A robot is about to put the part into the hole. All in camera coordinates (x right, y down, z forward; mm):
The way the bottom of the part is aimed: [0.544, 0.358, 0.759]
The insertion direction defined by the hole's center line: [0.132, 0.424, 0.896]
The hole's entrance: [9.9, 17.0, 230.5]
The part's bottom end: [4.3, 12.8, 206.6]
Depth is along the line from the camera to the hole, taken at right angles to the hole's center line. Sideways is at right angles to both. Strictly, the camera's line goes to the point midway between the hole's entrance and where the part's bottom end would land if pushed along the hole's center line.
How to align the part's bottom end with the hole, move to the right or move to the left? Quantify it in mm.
Right, 4.0 mm
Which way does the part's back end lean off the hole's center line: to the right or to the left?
Left
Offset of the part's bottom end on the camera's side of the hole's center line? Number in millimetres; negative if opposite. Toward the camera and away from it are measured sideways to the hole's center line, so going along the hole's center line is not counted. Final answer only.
5.7
